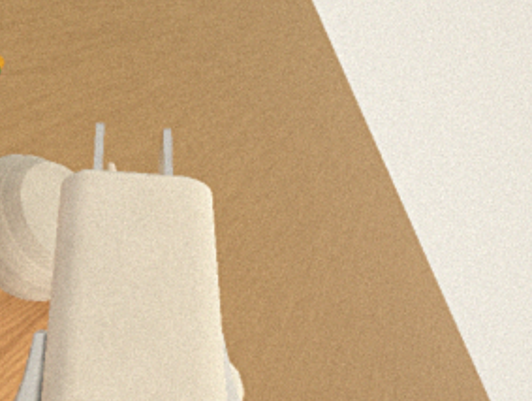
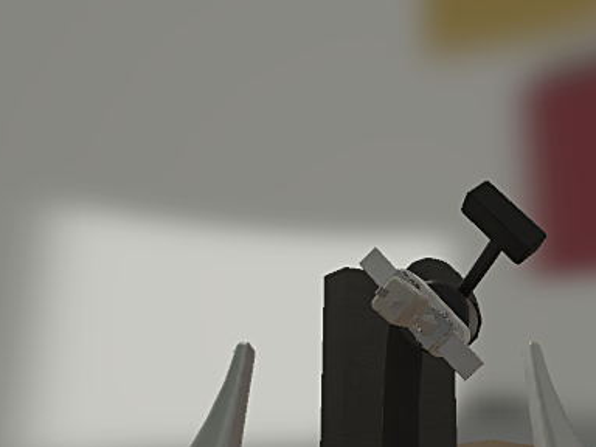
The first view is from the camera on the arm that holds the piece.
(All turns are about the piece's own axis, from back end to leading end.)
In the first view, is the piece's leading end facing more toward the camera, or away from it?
away

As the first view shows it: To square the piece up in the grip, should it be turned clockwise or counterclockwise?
counterclockwise
